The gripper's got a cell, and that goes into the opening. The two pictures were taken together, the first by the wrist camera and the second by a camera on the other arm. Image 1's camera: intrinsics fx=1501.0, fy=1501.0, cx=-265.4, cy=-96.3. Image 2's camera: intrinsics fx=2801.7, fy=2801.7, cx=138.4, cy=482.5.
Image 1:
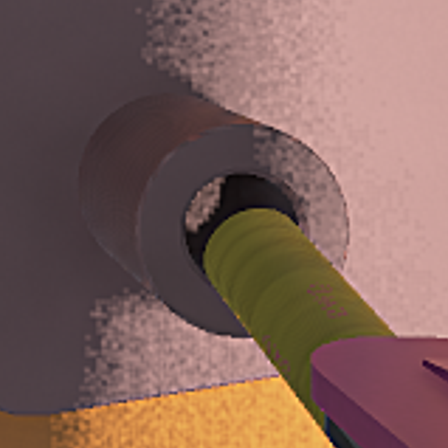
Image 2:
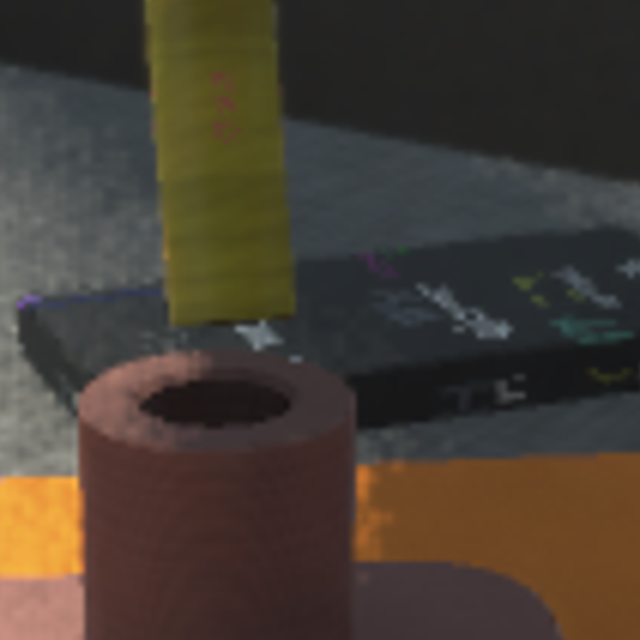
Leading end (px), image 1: [251, 252]
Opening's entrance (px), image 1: [244, 231]
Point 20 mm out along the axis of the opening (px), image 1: [316, 277]
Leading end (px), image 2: [232, 322]
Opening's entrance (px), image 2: [216, 396]
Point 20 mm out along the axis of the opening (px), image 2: [214, 164]
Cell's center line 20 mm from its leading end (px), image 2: [214, 78]
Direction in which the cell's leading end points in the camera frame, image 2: [0.08, 0.99, 0.09]
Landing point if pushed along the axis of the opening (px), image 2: [233, 393]
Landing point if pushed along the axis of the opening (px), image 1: [231, 238]
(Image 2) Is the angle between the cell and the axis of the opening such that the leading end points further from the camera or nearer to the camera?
Nearer
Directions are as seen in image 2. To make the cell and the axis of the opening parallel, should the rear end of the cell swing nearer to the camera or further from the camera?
Nearer
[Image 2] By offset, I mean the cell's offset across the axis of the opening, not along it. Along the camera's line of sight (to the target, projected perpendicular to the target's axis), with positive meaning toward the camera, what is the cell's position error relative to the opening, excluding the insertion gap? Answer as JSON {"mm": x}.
{"mm": -0.6}
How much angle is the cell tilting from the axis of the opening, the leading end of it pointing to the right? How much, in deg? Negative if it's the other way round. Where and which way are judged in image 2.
+4
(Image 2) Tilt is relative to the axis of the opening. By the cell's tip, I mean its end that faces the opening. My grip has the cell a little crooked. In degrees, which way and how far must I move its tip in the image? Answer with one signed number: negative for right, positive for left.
4°
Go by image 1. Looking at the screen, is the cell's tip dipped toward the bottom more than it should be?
No
